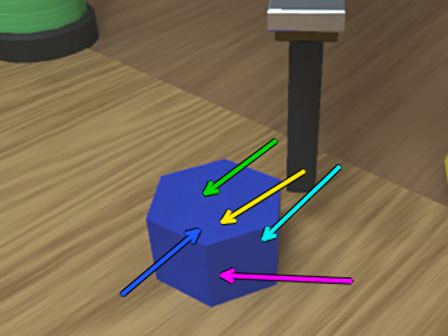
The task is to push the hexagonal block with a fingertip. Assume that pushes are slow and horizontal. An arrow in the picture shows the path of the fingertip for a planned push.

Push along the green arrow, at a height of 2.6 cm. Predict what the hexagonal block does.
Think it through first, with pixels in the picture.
The push goes from (274, 141) to (205, 193).
In the picture, it goes mostly left.
The center of mass is at (218, 229). Projected to the push's height, it's at (217, 213).
The push's line passes above the center of mass.
Pushing left, above the center of mass, turns it counterclockwise.
Answer: It slides, and turns counterclockwise by about 30° (seen from above).
